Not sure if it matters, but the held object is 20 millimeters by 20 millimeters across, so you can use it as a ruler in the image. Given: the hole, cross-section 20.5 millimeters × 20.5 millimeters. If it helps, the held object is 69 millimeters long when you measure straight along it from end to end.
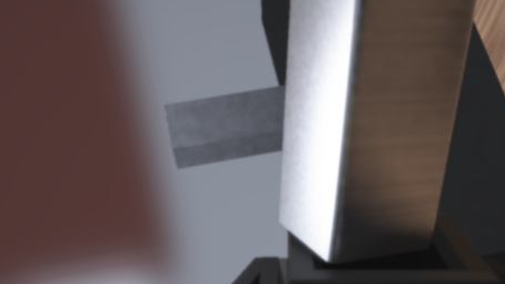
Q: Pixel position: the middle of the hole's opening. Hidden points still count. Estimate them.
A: (379, 241)
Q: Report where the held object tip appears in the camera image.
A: (351, 232)
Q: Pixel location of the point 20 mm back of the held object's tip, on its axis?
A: (365, 115)
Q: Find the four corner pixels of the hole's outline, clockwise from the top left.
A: (317, 221), (426, 221), (454, 265), (324, 265)
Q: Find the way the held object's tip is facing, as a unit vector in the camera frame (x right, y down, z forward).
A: [-0.06, 0.88, 0.47]
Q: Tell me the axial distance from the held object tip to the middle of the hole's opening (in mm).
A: 1.0 mm
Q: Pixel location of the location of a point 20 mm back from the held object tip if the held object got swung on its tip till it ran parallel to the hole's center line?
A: (358, 114)
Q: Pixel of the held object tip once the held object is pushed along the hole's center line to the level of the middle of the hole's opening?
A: (351, 238)
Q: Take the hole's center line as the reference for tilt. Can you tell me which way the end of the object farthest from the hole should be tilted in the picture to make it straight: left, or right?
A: Left
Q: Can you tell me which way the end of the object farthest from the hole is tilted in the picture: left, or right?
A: Right
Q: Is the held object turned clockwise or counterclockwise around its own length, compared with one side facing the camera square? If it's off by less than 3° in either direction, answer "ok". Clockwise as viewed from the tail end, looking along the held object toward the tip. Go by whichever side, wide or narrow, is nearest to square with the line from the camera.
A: counterclockwise
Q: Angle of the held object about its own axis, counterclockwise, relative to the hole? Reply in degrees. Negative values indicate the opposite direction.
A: 26
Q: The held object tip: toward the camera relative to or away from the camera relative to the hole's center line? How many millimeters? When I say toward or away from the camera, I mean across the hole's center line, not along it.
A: away, 0.9 mm
